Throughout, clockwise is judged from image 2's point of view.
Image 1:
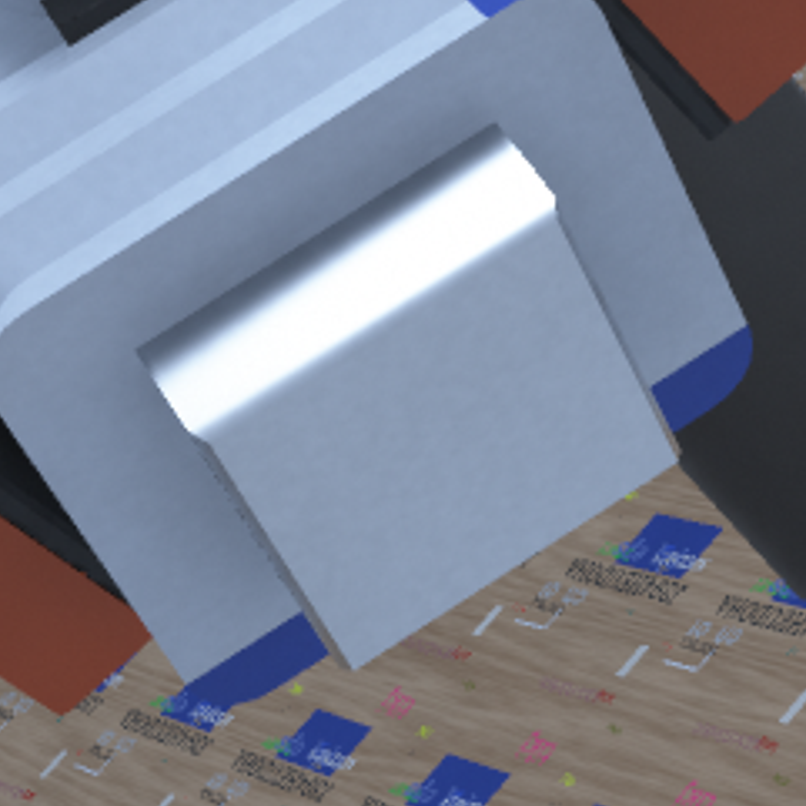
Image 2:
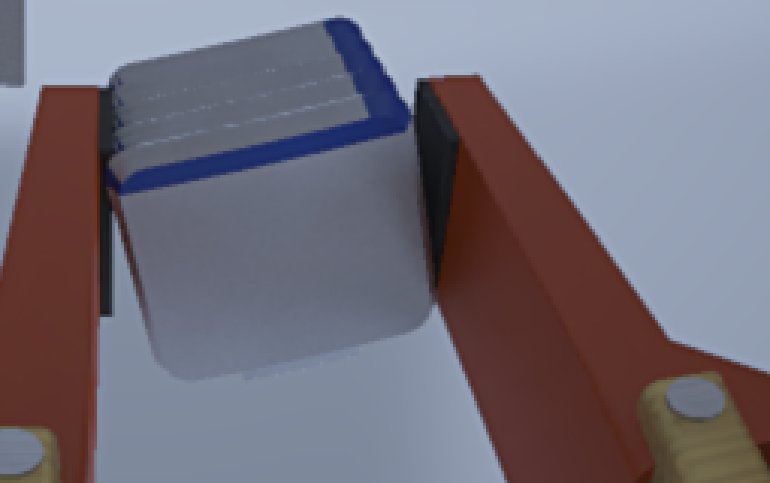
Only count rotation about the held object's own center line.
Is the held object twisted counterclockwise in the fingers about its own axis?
yes

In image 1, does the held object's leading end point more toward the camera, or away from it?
toward
